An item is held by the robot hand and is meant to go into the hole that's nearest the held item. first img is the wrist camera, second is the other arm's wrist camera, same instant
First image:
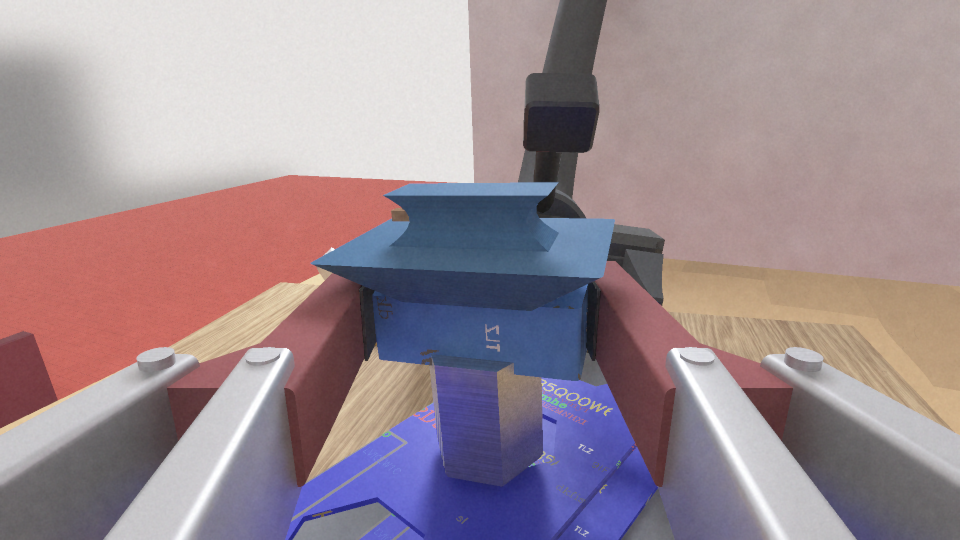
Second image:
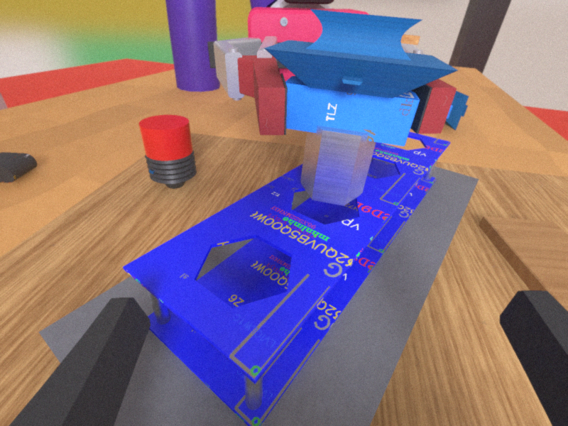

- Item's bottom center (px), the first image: (488, 449)
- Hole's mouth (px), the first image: (502, 433)
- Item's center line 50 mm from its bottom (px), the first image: (476, 267)
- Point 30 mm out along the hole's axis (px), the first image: (500, 335)
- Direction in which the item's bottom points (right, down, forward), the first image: [0.06, 0.94, 0.34]
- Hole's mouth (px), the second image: (325, 202)
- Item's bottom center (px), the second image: (330, 189)
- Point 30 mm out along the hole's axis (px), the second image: (335, 136)
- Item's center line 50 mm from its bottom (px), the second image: (353, 72)
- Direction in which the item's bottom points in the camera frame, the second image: [-0.08, 0.82, 0.56]
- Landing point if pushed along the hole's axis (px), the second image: (329, 192)
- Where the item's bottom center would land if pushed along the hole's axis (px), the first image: (488, 454)
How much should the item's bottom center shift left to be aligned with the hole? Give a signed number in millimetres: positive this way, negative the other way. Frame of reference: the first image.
-3.8
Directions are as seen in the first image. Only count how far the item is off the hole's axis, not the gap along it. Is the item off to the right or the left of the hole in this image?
The left
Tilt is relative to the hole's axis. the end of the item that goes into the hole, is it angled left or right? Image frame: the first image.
right
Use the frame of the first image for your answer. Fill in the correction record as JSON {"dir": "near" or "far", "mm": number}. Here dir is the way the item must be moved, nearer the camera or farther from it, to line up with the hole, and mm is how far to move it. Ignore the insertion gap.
{"dir": "far", "mm": 8.3}
